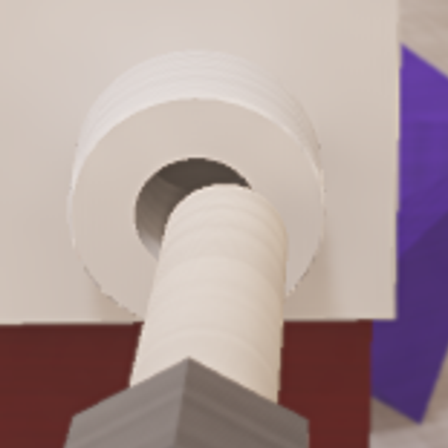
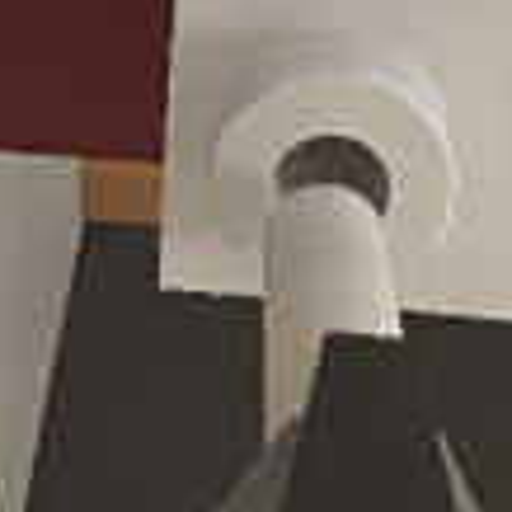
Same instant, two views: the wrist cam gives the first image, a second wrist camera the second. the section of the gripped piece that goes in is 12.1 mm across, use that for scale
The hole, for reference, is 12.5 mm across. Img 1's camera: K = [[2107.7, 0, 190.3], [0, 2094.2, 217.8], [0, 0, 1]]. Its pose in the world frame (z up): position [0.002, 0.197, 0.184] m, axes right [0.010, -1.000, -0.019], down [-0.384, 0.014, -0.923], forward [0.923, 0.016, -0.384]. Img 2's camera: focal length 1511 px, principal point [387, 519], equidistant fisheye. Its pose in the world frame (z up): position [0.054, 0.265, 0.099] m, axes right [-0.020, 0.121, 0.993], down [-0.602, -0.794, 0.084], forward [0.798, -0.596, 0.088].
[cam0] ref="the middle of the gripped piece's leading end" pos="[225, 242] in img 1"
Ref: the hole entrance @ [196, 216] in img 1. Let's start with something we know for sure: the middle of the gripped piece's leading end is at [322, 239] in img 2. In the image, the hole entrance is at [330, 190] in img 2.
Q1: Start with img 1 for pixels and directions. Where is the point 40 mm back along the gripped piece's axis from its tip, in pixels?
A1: [200, 417]

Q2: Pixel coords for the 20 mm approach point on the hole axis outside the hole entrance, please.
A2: [195, 299]

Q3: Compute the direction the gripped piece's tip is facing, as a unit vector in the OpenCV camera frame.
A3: [0.07, -0.34, 0.94]

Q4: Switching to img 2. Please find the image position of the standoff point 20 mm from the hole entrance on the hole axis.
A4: [327, 280]

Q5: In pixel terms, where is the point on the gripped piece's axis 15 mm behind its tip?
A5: [329, 304]

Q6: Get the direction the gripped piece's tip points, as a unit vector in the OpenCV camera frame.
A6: [-0.08, -0.56, 0.82]

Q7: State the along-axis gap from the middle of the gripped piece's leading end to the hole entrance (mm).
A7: 6.0 mm

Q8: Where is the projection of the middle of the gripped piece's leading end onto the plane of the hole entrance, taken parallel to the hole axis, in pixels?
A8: [323, 214]

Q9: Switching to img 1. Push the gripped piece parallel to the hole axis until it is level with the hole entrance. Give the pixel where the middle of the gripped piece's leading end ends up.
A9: [225, 219]

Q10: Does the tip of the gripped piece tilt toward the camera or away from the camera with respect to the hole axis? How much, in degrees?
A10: away, 3°

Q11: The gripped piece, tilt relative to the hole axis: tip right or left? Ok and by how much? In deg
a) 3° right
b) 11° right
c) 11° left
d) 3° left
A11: a

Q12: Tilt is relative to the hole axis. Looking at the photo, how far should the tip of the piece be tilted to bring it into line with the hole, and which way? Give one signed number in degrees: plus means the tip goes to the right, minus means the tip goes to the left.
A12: -3°

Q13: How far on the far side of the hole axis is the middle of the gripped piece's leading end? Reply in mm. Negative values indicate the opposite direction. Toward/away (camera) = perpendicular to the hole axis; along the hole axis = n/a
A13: 0.4

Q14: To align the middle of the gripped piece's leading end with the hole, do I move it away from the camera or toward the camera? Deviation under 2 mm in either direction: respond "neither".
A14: neither
